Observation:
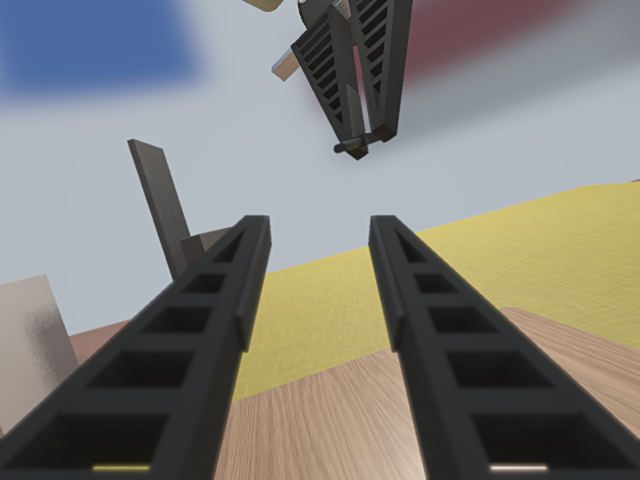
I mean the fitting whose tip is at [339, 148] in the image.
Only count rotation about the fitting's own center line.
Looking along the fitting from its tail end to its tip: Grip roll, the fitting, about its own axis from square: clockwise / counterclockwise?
counterclockwise
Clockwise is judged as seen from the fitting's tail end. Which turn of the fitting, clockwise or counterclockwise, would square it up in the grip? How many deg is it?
13.1° clockwise
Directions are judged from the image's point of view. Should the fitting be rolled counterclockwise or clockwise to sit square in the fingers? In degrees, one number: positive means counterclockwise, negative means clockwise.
+13.1
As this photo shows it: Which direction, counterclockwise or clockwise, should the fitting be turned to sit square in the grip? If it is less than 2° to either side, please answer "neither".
counterclockwise
